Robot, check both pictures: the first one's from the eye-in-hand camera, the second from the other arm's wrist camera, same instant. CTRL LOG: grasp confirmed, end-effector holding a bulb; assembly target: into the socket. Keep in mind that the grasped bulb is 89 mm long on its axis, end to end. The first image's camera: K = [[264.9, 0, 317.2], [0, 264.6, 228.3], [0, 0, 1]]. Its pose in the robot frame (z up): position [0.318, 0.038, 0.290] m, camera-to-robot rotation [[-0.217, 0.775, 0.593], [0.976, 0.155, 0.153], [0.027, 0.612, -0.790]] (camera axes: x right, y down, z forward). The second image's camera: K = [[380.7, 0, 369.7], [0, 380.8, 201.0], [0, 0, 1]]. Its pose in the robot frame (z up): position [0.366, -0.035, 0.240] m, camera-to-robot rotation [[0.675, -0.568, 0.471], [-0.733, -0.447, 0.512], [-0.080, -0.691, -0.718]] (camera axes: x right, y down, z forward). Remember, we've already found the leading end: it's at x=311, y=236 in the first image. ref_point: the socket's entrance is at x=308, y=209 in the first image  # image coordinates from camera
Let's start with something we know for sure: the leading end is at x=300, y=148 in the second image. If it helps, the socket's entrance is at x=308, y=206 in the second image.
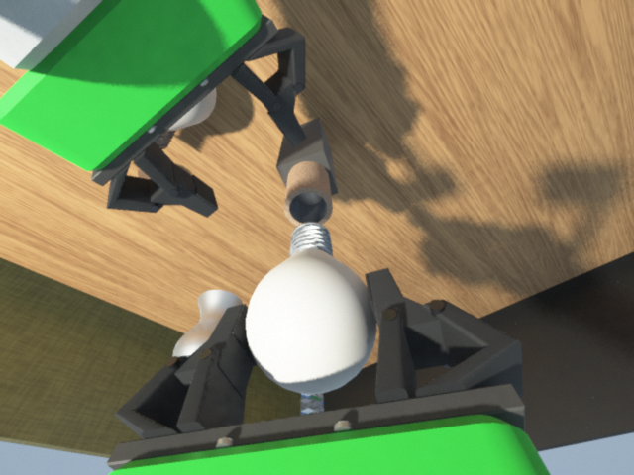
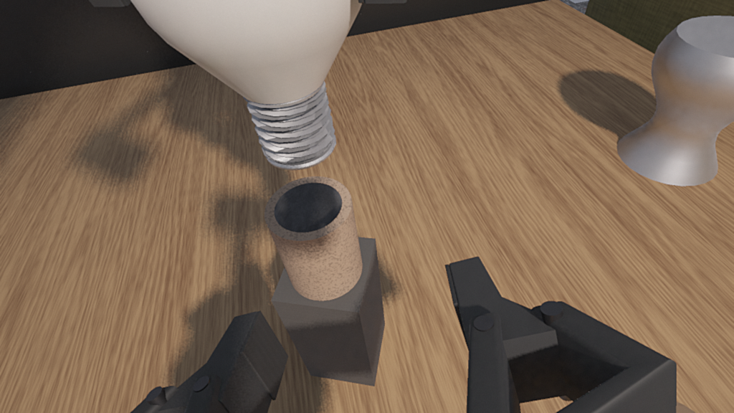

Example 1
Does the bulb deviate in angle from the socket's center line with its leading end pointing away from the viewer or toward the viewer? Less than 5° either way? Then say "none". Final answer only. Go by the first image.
none

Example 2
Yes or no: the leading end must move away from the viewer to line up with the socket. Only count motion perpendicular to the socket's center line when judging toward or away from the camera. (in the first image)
No

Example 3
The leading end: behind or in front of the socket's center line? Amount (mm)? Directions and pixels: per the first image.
Behind, 5.7 mm
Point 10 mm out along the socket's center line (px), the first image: x=308, y=217
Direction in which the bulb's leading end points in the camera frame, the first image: [-0.03, -0.61, 0.79]
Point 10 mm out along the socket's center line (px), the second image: x=302, y=187
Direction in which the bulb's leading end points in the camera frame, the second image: [0.08, 0.69, 0.72]
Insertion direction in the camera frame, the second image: [0.08, 0.69, 0.72]
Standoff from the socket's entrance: 23.8 mm
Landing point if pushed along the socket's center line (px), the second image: x=313, y=195
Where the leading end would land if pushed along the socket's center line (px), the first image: x=310, y=215
